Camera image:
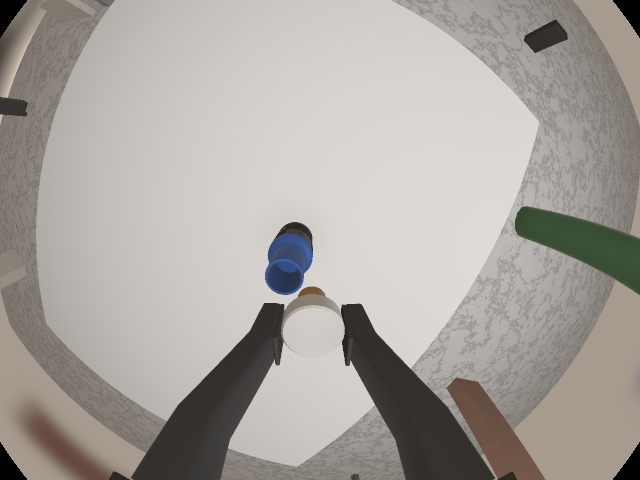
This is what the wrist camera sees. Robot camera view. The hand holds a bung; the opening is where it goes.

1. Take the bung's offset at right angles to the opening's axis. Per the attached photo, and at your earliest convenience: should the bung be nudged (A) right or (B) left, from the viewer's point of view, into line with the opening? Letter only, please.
B

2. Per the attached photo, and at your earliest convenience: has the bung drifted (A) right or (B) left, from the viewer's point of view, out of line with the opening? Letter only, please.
A

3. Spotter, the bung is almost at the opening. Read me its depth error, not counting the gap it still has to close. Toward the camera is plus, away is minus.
-7.1 mm

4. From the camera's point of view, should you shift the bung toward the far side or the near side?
The near side

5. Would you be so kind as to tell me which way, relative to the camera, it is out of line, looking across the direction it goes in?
Away from the camera

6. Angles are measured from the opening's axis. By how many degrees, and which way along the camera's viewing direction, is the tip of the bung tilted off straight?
2° away from the camera
